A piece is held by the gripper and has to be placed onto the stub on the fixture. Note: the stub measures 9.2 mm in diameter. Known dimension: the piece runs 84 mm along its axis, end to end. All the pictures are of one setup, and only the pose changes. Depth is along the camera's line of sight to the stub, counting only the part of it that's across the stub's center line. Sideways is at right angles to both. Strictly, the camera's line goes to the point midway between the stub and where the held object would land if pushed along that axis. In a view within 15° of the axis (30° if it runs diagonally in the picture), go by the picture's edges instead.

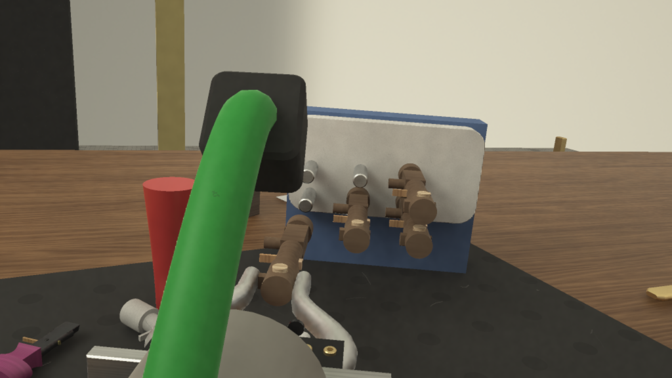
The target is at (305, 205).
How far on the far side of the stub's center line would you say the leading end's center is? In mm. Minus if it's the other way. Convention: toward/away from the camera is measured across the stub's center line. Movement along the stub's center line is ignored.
5
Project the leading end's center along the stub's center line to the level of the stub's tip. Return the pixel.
(305, 213)
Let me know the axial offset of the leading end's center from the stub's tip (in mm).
27 mm

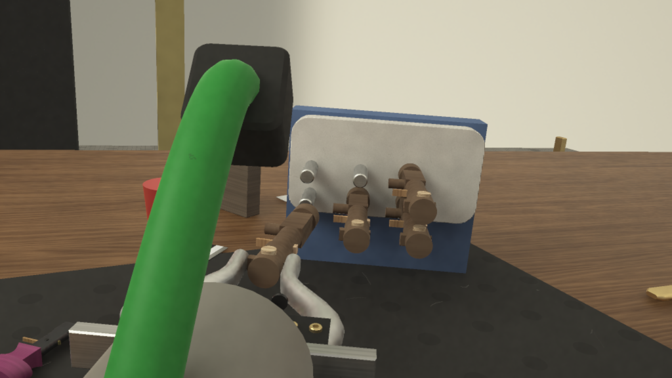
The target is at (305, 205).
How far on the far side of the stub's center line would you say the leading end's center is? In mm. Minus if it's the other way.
-3
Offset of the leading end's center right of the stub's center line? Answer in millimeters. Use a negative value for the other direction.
3
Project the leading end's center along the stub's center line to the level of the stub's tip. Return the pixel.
(310, 202)
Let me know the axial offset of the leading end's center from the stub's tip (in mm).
27 mm

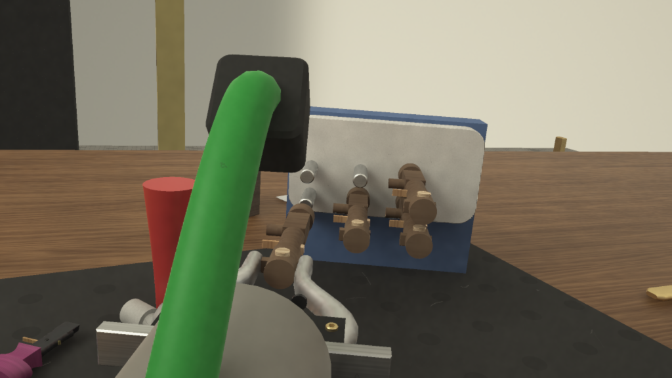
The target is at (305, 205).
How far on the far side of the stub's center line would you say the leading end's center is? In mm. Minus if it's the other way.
0
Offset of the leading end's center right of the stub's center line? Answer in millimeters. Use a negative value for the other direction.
0
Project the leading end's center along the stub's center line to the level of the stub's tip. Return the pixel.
(305, 205)
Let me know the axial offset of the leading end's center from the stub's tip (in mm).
20 mm

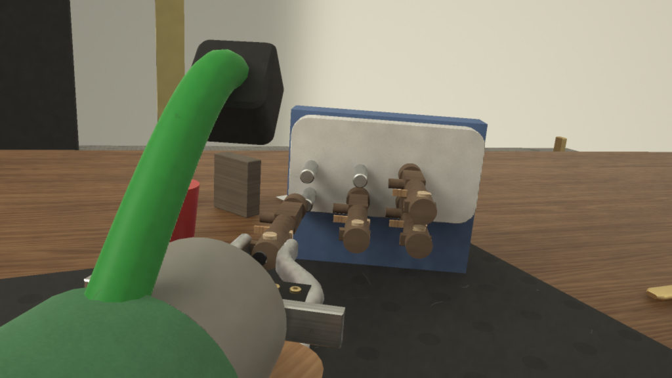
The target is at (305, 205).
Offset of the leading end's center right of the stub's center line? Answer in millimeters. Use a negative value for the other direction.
-6
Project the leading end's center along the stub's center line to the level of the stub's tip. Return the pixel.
(296, 204)
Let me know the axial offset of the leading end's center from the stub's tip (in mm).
3 mm

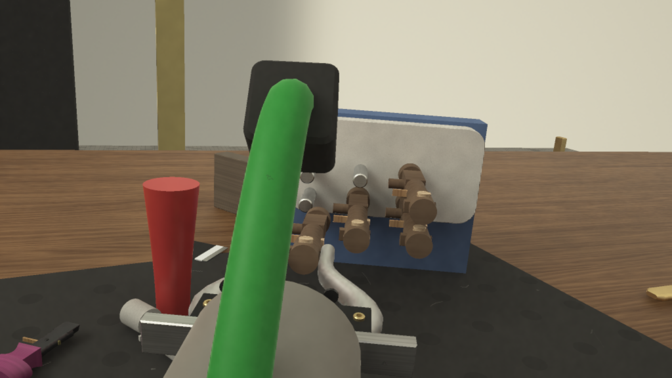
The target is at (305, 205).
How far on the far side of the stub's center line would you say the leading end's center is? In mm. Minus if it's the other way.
3
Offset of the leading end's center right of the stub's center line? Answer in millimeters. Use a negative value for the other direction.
10
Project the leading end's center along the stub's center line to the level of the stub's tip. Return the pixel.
(319, 214)
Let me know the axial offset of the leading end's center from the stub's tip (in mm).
9 mm

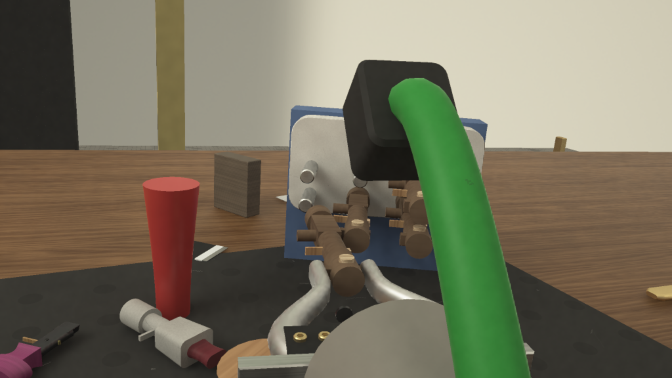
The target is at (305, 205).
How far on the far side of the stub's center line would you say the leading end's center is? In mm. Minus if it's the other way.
-5
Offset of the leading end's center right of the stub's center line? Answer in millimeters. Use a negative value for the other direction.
10
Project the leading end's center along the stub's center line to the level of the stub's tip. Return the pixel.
(321, 203)
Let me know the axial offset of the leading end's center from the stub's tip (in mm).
28 mm

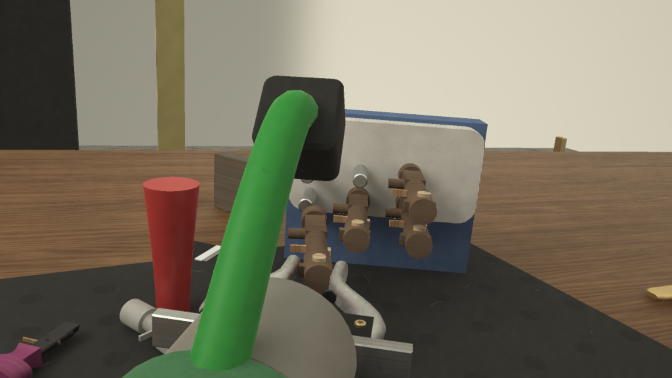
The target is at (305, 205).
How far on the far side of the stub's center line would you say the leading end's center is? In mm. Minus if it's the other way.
4
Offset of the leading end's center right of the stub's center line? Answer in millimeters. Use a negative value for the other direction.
7
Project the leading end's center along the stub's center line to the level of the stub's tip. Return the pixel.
(314, 215)
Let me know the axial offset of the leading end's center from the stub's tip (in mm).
4 mm

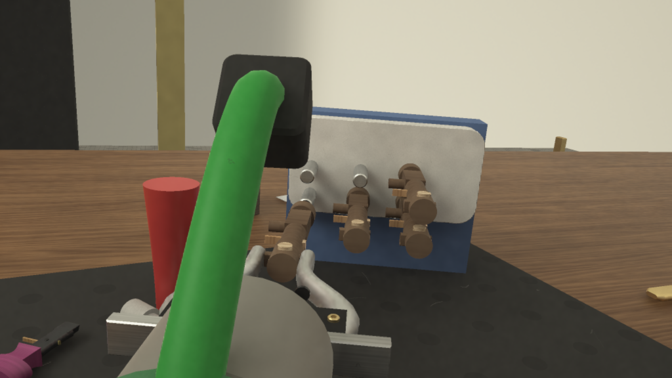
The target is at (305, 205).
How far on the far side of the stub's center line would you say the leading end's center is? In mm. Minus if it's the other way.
0
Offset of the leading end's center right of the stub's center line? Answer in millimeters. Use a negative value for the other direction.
0
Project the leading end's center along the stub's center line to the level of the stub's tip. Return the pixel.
(305, 206)
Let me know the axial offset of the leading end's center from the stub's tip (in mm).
14 mm
